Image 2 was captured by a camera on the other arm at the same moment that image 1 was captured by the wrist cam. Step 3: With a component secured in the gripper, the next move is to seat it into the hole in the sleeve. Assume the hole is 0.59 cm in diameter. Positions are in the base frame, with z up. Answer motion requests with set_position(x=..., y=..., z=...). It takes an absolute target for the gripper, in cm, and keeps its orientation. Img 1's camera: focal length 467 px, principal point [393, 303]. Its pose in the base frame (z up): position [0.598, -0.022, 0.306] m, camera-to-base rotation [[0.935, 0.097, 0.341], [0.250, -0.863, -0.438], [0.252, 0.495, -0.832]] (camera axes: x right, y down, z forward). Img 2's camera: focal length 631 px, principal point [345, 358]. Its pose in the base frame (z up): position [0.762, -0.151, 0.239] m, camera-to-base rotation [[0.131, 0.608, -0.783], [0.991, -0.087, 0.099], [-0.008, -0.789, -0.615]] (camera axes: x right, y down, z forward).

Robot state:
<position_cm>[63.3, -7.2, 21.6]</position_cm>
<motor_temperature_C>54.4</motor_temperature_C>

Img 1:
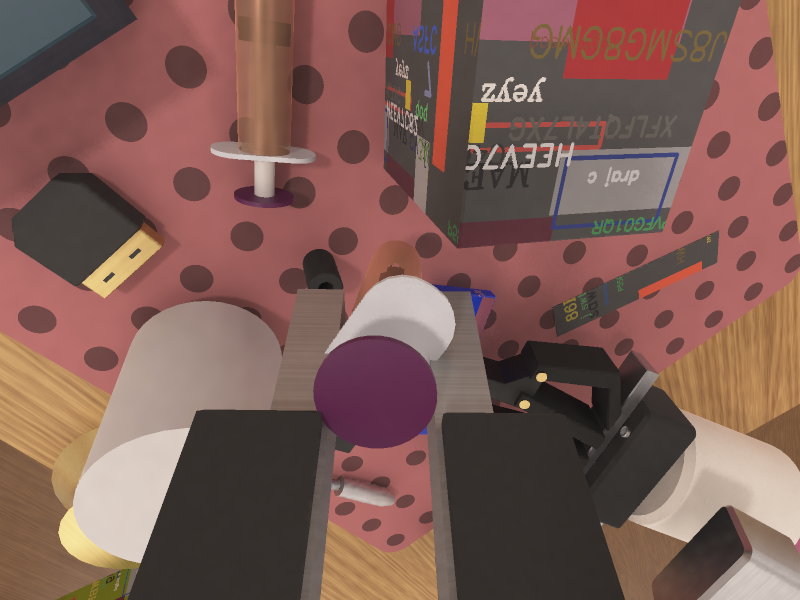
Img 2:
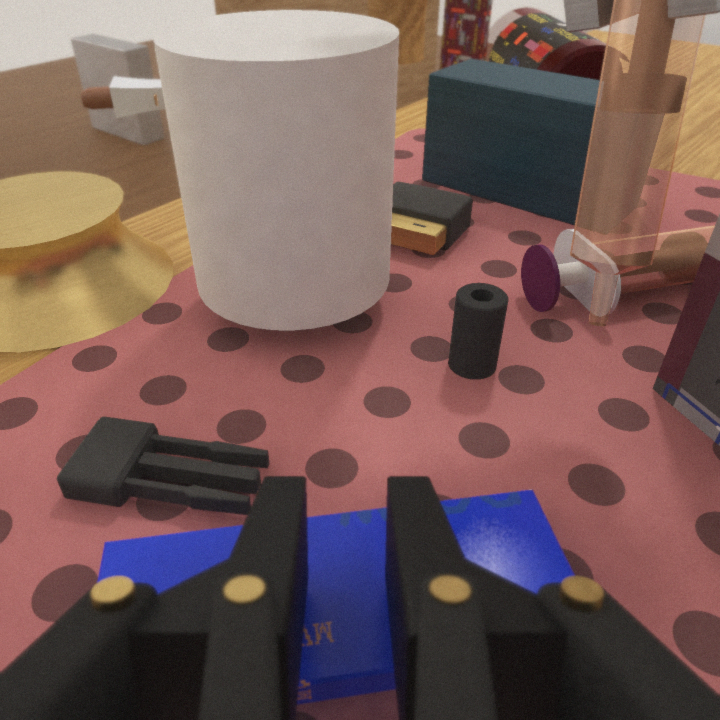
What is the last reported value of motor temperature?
54.4 C
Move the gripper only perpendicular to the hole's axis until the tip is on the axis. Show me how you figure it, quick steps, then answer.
Now at [63.3, -7.2, 21.6]
Move by [-2.2, -1.9, 0.0]
x: 63.3 - 2.2 = 61.1
y: -7.2 - 1.9 = -9.1
z: 21.6 + 0.0 = 21.6
So: set_position(x=61.1, y=-9.1, z=21.6)
